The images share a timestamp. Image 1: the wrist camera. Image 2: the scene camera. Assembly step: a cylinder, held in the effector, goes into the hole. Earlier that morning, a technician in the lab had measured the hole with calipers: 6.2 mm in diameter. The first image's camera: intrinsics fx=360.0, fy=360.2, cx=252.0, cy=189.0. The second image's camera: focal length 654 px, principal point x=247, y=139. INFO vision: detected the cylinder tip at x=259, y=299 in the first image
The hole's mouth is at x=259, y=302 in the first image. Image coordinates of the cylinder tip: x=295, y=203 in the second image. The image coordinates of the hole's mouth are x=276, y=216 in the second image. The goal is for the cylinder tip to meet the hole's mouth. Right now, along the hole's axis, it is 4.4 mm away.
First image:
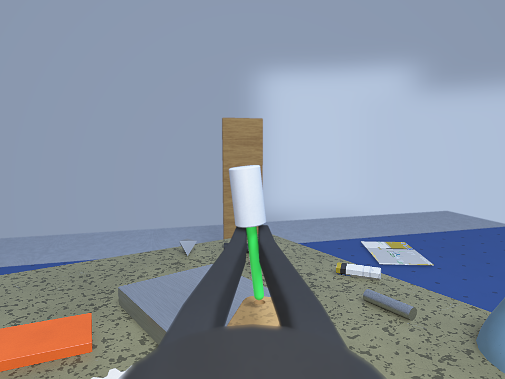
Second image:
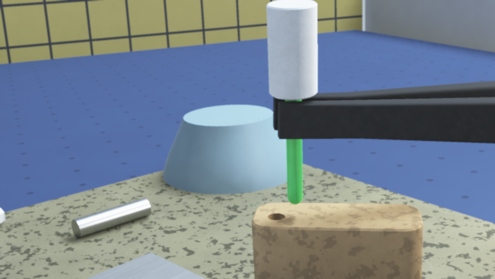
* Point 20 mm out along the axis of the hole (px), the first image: x=259, y=266
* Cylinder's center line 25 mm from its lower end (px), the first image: x=254, y=253
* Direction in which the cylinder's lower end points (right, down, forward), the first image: [0.11, 0.99, 0.12]
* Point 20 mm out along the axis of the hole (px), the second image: x=274, y=162
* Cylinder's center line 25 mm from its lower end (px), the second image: x=294, y=136
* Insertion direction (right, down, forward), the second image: [0.05, 0.96, 0.27]
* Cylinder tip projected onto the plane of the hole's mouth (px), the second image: x=295, y=215
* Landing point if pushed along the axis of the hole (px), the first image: x=259, y=307

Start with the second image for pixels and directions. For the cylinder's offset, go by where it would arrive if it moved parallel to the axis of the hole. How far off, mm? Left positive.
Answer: -6.8 mm

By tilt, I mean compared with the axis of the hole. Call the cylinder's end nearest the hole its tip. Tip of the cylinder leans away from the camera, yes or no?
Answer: Yes

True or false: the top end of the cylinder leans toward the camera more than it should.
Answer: True
